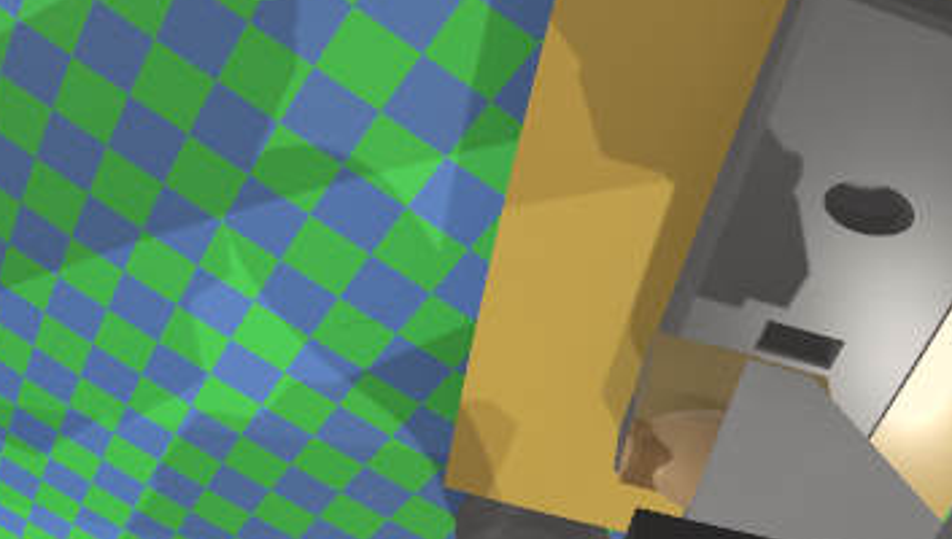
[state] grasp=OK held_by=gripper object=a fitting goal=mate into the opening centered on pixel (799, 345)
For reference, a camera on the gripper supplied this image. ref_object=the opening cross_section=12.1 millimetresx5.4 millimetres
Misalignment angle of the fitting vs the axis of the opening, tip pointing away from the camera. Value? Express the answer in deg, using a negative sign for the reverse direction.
+8.1
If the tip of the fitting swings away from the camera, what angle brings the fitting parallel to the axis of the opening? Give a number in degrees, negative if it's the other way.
-8.1
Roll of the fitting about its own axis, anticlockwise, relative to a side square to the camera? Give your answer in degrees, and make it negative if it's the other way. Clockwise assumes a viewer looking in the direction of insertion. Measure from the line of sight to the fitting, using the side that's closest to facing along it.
-21.9
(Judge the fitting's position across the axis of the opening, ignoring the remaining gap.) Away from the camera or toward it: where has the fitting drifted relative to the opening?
Toward it
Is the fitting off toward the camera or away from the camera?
toward the camera
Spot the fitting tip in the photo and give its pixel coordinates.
(731, 357)
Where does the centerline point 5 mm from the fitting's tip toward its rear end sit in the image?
(732, 376)
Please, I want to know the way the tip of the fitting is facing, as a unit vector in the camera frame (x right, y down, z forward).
[0.01, -0.55, 0.83]
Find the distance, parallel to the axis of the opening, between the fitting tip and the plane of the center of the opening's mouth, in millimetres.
7 mm
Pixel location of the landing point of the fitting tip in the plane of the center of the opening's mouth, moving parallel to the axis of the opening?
(732, 327)
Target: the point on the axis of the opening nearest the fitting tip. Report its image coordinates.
(800, 375)
